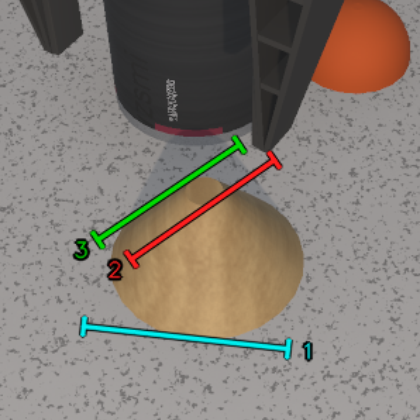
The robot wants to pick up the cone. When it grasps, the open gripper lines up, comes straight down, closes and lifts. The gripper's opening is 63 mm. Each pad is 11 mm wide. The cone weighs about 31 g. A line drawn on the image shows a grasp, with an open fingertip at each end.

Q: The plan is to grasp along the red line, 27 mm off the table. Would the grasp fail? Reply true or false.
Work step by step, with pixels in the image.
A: Open fingertips: (131, 259) and (274, 160)
Way in: clear.
The fingers overlap it by 9 mm from their tips.
They meet a corner or a slope.
That's too steep for friction to hold.
Answer: true
